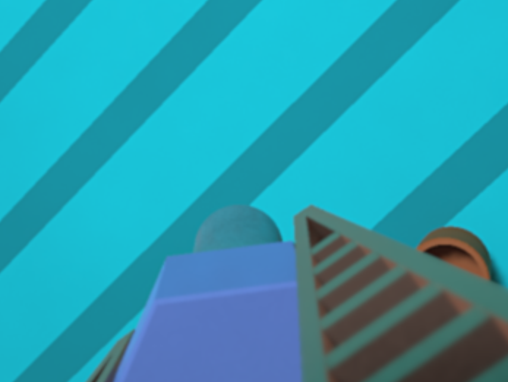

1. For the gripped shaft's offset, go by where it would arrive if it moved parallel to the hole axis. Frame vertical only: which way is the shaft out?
Toward the top
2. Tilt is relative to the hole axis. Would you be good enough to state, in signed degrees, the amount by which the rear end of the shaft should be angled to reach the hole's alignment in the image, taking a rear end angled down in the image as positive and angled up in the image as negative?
-7°
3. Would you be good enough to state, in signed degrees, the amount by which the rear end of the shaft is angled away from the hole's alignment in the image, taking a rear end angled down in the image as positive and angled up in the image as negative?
+7°
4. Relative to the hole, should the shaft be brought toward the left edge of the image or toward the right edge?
It should be brought toward the right edge.
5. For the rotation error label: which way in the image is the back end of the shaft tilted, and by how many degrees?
Right, 21°
